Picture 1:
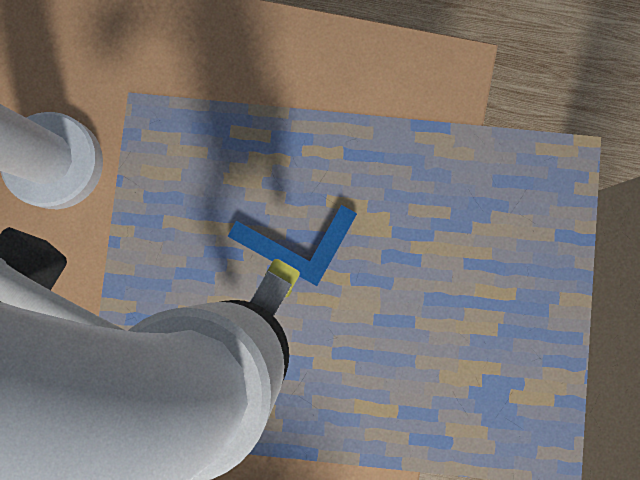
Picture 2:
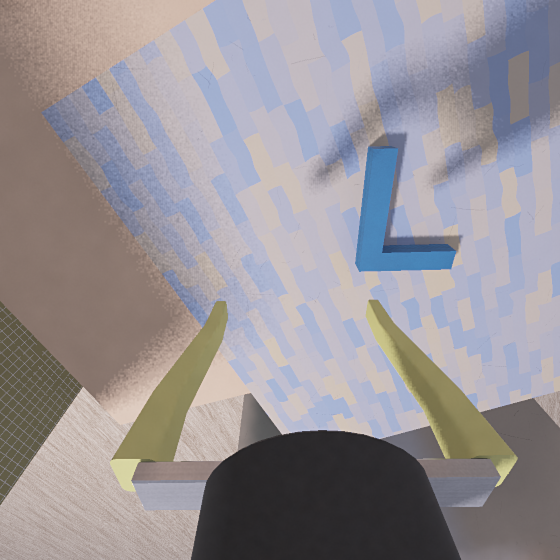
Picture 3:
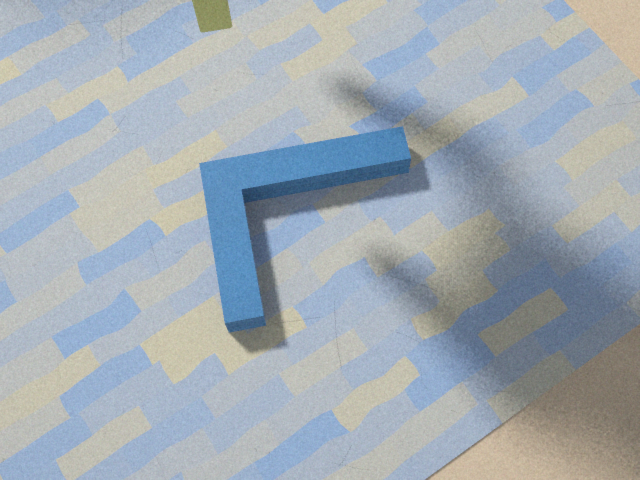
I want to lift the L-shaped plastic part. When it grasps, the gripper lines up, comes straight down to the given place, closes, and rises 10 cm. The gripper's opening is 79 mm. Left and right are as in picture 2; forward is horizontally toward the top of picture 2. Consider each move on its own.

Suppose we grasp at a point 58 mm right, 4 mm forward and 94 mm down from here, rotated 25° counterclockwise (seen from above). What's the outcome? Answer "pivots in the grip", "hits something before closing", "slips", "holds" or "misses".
holds

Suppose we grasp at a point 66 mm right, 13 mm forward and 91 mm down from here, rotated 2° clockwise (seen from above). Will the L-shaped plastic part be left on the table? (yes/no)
no

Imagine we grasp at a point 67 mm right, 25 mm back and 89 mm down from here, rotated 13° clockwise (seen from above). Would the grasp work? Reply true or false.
false

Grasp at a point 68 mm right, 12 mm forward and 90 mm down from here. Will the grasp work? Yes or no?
Yes

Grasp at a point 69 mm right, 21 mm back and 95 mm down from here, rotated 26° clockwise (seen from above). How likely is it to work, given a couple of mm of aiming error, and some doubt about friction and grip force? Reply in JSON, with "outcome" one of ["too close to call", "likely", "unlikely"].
{"outcome": "unlikely"}

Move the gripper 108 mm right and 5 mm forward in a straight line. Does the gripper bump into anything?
No.

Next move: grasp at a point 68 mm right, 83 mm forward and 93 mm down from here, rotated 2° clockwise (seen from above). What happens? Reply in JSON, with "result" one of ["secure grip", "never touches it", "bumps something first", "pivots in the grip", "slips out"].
{"result": "never touches it"}

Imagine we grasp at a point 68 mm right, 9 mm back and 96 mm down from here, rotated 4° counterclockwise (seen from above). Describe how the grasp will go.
A finger hits the L-shaped plastic part on the way in.

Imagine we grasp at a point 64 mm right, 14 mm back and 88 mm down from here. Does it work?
No
